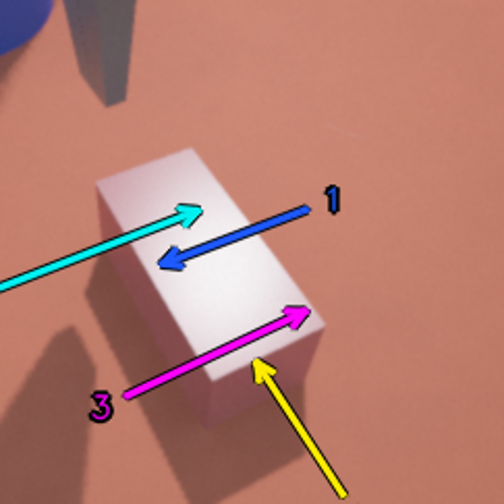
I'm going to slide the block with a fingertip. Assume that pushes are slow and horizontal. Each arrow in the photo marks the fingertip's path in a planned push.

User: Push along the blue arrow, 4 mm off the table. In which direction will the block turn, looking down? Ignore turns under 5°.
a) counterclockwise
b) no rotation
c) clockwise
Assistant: a

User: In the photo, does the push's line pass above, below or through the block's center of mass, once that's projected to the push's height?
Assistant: Above it

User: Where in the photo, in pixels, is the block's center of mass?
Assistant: [198, 278]

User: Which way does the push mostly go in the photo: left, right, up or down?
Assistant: left

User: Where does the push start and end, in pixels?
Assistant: From [306, 209] to [162, 263]
